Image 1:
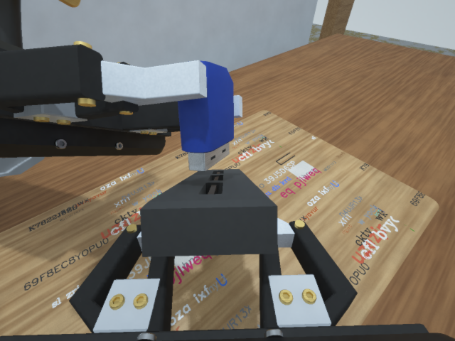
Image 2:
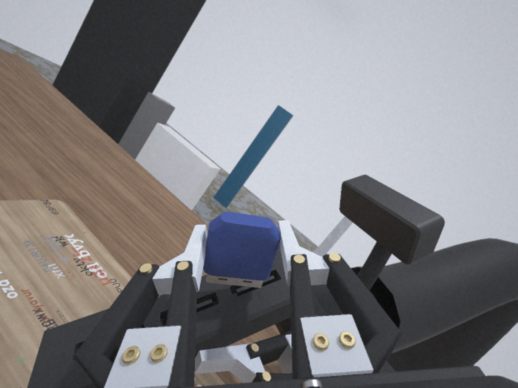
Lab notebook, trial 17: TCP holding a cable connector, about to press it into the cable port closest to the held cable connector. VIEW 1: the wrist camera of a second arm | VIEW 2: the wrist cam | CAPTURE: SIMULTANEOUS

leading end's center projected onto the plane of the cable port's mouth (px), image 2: (235, 291)
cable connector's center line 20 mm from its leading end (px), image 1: (209, 117)
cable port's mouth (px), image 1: (212, 187)

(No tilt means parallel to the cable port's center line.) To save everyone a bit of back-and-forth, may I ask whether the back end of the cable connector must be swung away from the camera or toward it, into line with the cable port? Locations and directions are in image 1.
Away

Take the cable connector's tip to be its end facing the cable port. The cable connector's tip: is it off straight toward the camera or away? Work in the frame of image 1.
Away, by 14°.
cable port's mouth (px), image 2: (255, 282)
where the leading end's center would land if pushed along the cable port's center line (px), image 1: (212, 183)

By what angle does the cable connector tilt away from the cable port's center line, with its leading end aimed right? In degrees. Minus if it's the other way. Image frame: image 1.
+1
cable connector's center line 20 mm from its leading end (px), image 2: (240, 252)

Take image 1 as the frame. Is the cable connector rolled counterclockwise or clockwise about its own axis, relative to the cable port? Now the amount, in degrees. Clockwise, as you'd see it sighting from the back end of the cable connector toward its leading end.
clockwise, 21°
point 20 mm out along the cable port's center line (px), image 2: (254, 259)

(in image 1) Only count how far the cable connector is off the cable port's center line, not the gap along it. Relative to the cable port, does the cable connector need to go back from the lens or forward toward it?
Forward toward the lens, 13.2 mm.

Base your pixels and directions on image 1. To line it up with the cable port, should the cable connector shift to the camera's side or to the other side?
the camera's side
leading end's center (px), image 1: (211, 161)
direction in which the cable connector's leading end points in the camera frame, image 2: [-0.20, 0.88, 0.44]
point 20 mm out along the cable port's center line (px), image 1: (211, 138)

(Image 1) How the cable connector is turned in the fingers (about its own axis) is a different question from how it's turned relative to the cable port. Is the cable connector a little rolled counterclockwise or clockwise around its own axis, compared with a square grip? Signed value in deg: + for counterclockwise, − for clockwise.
+1
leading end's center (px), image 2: (234, 280)

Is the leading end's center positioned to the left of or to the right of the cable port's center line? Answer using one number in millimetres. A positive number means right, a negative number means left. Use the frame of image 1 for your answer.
-0.1
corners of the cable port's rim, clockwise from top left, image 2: (229, 286), (275, 269), (282, 279), (233, 298)
